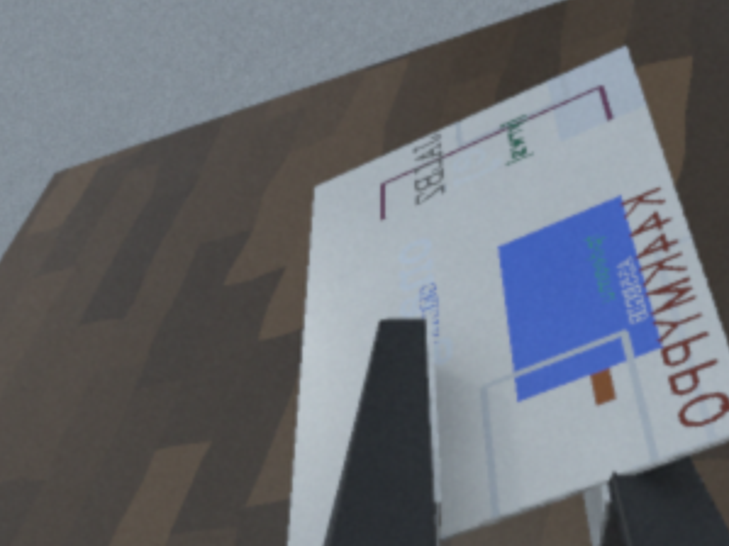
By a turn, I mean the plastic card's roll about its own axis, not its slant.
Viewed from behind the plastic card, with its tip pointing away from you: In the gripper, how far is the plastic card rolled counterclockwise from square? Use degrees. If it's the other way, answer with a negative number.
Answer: +27
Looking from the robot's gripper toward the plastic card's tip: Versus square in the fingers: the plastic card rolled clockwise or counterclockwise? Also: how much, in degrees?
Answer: 27° counterclockwise
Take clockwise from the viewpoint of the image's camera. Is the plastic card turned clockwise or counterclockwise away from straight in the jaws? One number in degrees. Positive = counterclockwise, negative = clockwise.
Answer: +27
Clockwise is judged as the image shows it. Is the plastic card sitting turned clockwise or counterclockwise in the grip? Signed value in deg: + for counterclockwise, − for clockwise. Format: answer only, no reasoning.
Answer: +27
